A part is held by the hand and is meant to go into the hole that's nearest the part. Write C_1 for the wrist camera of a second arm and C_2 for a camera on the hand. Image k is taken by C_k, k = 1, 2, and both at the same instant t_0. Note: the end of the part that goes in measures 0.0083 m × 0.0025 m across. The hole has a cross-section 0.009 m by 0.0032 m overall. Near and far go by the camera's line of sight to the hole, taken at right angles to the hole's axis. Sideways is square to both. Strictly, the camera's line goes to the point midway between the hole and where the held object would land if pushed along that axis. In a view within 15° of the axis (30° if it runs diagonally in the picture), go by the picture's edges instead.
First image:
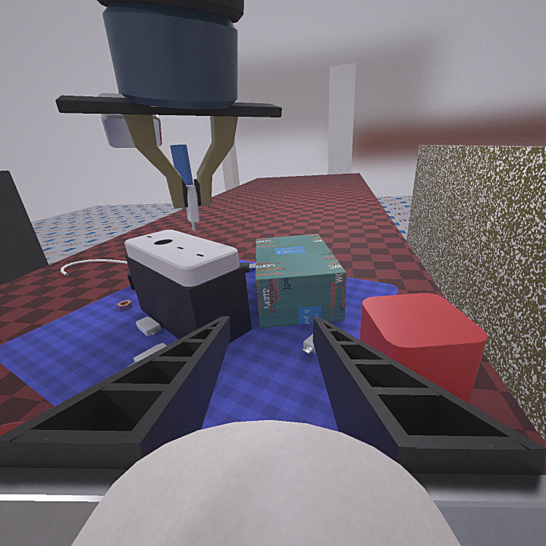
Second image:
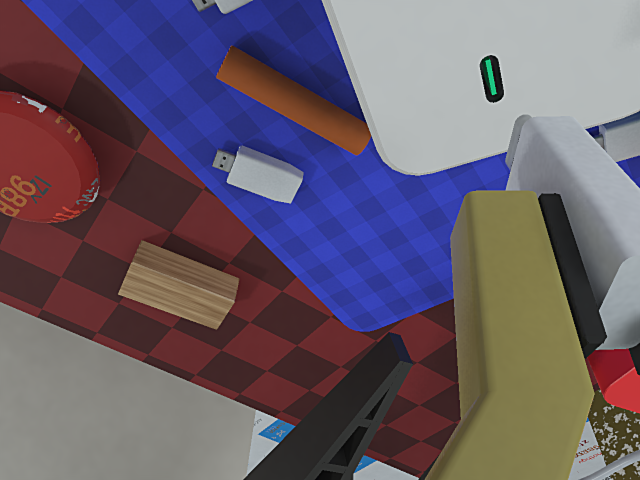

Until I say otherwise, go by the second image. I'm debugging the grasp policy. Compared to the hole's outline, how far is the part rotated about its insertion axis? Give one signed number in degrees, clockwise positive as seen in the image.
21°
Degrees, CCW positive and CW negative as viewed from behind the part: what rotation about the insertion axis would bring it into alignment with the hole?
21°
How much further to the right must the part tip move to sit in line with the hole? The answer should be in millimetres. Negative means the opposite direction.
+0.4
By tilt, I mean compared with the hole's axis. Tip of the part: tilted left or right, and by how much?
Left by 5°
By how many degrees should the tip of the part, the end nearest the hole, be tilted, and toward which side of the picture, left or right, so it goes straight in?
5° to the right
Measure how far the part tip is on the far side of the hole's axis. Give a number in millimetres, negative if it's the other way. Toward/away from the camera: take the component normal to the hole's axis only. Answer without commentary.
-0.5
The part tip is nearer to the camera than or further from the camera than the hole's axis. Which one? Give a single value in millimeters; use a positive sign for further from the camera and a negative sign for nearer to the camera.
-0.5
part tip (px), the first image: x=194, y=229
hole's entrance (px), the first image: x=200, y=255
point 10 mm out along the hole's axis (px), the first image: x=197, y=243
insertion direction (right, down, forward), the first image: [0.07, 0.91, 0.40]
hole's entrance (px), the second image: x=492, y=79
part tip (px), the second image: x=517, y=140
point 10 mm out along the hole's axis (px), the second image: x=505, y=106
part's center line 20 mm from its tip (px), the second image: x=576, y=225
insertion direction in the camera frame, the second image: [0.04, -0.65, 0.76]
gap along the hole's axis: 20.8 mm
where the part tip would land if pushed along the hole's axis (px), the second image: x=488, y=78
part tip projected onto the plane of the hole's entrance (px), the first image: x=199, y=255
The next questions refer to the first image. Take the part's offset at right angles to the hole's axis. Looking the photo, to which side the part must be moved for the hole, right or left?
Right
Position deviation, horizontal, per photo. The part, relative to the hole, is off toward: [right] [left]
Left
